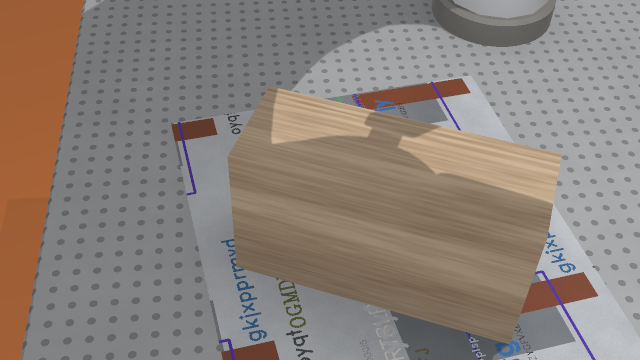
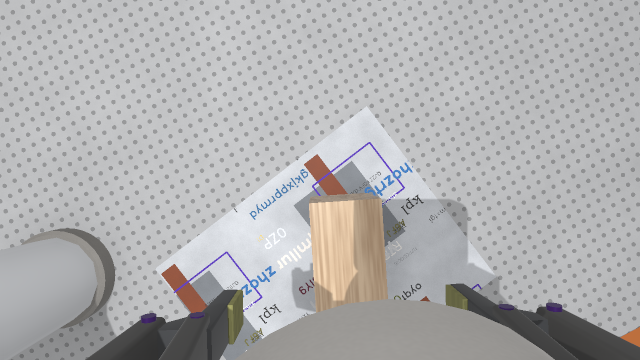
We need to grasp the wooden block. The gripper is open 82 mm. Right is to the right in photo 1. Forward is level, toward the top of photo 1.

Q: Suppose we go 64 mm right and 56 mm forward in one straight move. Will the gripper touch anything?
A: No.
